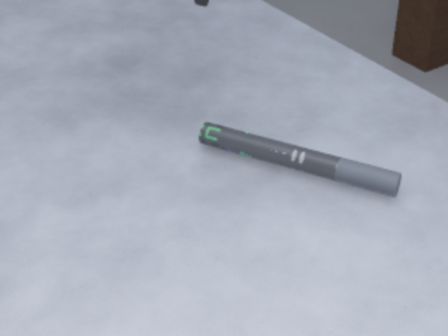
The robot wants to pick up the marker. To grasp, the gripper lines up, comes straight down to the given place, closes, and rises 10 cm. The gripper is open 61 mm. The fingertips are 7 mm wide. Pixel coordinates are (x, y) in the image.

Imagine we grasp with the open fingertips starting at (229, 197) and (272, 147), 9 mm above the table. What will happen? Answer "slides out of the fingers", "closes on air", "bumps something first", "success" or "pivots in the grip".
bumps something first
